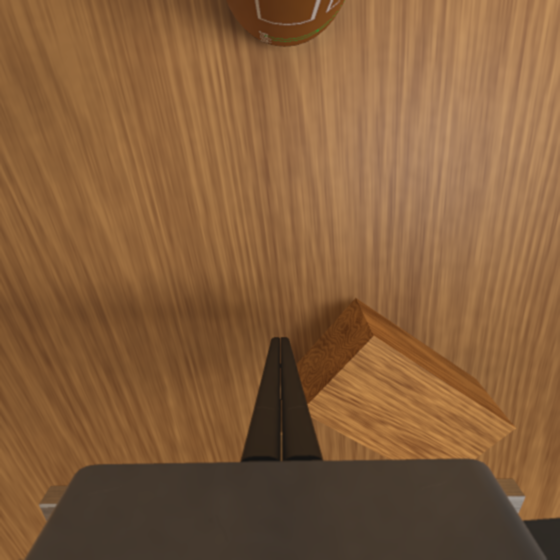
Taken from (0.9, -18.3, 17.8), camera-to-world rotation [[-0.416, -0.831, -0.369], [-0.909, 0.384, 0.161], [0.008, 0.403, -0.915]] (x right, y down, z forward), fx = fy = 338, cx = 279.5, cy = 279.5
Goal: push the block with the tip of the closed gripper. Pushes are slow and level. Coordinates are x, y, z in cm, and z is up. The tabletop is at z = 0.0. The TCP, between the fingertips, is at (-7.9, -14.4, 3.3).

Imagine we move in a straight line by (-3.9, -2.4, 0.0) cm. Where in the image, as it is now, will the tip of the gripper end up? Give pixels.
(350, 379)

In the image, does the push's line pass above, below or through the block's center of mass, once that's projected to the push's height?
Through it

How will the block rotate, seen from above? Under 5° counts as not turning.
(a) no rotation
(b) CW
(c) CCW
a

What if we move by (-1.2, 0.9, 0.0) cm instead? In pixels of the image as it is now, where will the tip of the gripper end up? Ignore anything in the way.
(273, 363)

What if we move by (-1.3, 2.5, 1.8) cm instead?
(244, 399)
